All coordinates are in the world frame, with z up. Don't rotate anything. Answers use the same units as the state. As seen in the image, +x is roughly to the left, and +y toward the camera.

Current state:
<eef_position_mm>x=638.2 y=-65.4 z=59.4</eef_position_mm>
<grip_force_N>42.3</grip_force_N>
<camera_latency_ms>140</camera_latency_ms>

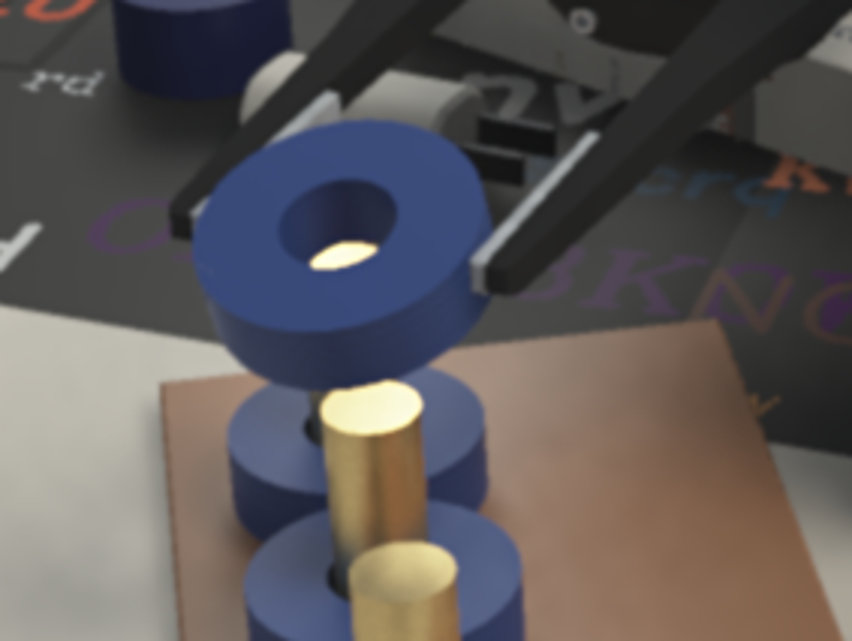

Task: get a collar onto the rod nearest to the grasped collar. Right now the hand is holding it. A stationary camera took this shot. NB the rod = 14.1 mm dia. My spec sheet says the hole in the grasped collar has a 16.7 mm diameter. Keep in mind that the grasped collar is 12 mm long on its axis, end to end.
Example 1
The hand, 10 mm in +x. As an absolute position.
x=648.2 y=-65.4 z=59.4

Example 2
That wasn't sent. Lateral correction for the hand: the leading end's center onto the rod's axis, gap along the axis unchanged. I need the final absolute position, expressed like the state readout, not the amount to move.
x=637.6 y=-67.0 z=59.4
